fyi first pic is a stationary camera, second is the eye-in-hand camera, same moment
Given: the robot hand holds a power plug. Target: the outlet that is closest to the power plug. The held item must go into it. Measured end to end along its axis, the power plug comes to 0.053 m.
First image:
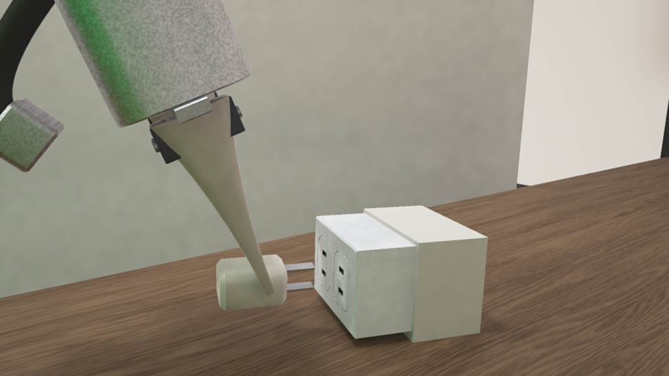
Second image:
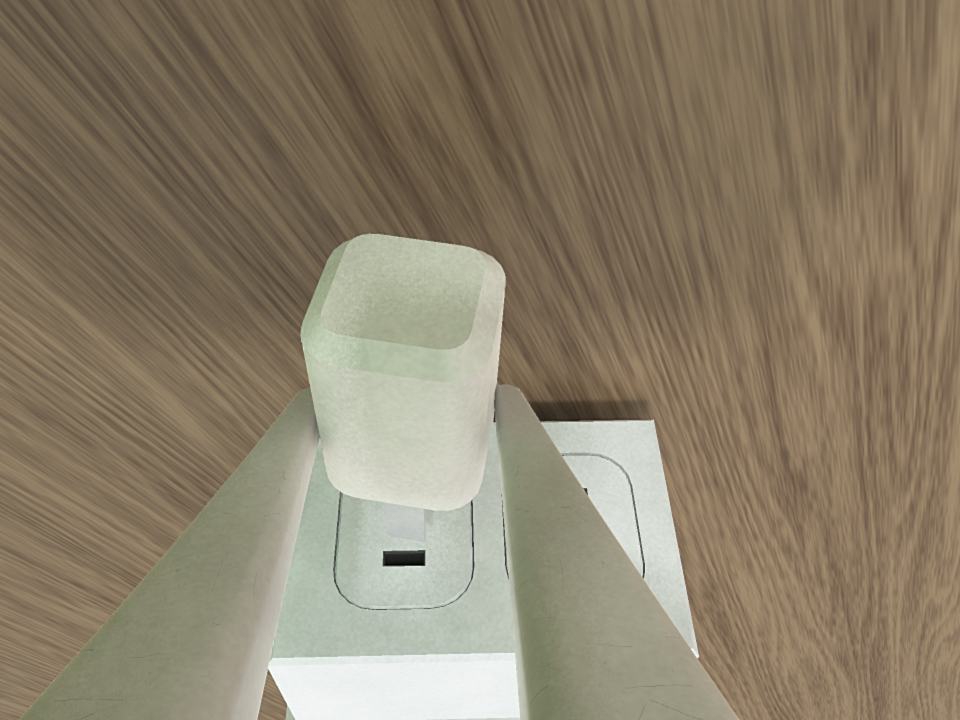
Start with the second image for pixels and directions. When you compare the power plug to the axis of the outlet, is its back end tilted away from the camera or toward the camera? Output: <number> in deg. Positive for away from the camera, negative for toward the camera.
+1
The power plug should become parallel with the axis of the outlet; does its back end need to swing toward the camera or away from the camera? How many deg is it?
toward, 1 deg
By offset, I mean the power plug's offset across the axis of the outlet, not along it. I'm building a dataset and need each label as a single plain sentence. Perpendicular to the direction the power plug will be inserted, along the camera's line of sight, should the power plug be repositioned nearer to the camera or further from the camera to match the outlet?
It should be repositioned further from the camera.
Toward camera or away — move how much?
4.0 mm away from the camera.
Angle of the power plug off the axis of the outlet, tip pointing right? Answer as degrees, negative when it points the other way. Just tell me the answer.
-1
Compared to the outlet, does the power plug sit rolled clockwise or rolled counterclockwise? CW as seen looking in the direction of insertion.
clockwise
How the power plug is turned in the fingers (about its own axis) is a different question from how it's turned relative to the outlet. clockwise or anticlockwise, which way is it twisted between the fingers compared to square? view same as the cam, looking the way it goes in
clockwise
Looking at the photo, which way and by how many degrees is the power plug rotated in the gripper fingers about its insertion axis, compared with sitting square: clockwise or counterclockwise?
clockwise, 11°
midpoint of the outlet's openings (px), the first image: (341, 281)
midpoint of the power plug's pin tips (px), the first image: (313, 275)
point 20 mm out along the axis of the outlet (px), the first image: (307, 284)
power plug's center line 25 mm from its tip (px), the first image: (269, 280)
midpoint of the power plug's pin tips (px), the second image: (414, 503)
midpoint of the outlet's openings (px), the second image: (405, 527)
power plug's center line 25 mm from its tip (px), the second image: (411, 419)
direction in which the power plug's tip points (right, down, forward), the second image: [-0.04, 0.64, 0.77]
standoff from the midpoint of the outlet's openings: 15.9 mm
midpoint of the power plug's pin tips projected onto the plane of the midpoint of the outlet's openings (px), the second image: (418, 545)
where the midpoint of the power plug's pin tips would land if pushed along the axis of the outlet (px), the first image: (339, 273)
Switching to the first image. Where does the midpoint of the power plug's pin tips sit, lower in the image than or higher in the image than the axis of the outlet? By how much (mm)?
higher, 4.4 mm
